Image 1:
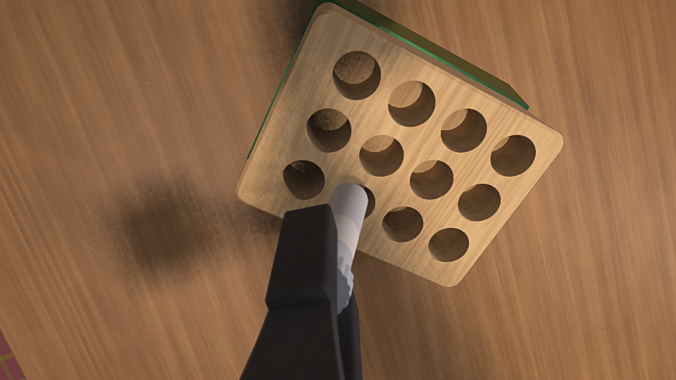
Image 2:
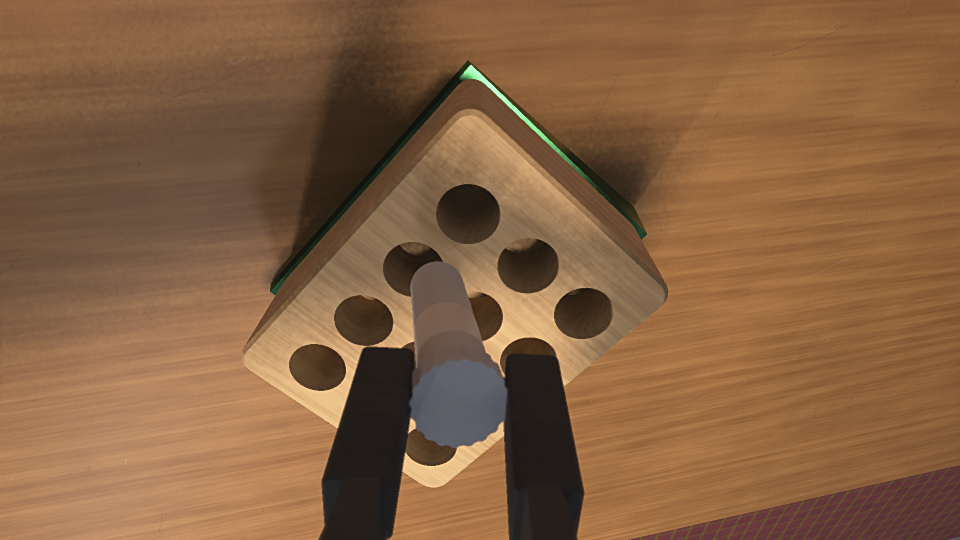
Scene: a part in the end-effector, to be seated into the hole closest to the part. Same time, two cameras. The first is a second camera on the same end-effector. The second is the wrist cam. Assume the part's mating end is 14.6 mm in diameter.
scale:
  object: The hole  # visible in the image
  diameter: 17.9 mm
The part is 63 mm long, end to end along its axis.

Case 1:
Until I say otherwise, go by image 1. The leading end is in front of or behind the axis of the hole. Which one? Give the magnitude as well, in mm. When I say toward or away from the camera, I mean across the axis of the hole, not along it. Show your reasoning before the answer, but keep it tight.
Image 1: leading end at (349, 199), hole at (354, 203)
Image 2: leading end at (436, 285), hole at (413, 270)
Let g be the gap along the axis, d the offset away from image 1's camera, and s the offset to the right in image 1
s ≈ -1.7 mm
In image 1 it looks -1.7 mm out along the axis: 0.46 g + 0.89 d + 0.01 s = -1.7
In image 2 it looks 7.1 mm across the axis (right is positive): -1.0 d + 0.04 s = 7.1
Solving: g = 10.2 mm, d = -7.2 mm
Answer: in front, 7.2 mm
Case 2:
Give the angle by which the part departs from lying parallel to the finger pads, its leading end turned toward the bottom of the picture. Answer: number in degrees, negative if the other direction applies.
+7
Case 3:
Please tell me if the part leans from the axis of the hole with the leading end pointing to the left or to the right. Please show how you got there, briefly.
Leading end at (349, 199)
20 mm back along its center line: (341, 220)
If it were straight, that would be at (351, 225)
The difference has a component of 9.2 px to the left
At about 2.87 px/mm, that's 9.2 / 2.87 = 3.2 mm
Its tail end leans asin(3.2 / 20) = 9° that way, so its leading end points to the right
Answer: right
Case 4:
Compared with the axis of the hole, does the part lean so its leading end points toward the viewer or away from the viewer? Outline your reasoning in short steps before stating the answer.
Leading end at (349, 199)
20 mm back along its center line: (341, 220)
If it were straight, that would be at (351, 225)
The difference has a component of 5.1 px toward the viewer
At about 2.49 px/mm, that's 5.1 / 2.49 = 2.0 mm
Its tail end leans asin(2.0 / 20) = 6° that way, so its leading end points away from the viewer
Answer: away
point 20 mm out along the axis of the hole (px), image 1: (356, 227)
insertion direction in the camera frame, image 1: [-0.01, -0.44, 0.90]
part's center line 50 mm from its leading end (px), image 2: (453, 370)
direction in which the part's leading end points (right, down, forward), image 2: [-0.13, -0.32, 0.94]
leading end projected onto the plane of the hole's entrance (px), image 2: (439, 269)
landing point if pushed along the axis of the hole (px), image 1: (348, 188)
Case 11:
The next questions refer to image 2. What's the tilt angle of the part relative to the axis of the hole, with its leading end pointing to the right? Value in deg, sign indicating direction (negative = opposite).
-6
